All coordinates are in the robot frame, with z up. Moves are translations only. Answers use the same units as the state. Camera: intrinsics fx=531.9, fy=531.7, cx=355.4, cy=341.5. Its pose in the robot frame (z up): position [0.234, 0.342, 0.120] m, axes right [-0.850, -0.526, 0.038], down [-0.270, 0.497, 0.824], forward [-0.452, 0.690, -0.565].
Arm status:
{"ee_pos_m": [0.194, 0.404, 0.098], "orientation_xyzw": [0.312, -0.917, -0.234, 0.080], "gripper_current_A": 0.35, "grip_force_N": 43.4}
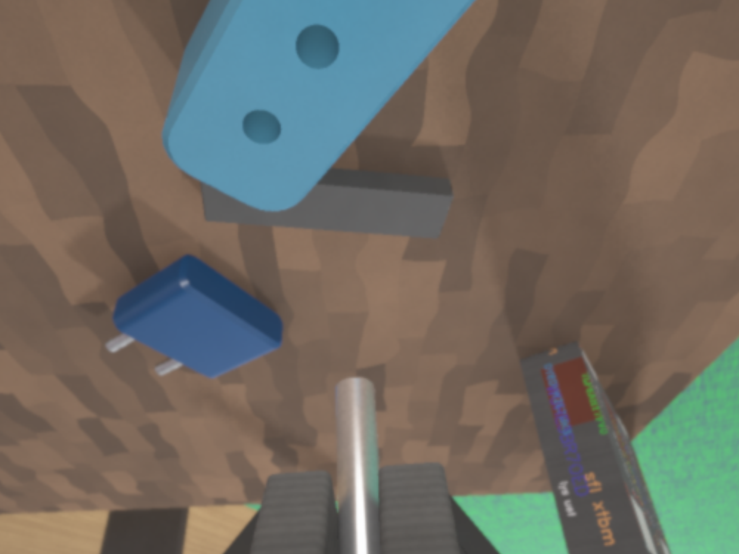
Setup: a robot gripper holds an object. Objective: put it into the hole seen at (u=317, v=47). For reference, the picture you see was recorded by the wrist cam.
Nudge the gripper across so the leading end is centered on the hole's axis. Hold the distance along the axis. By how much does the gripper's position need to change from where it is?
[0.021, -0.026, 0.000]
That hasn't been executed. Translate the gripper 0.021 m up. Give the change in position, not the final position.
[0.000, 0.000, 0.021]
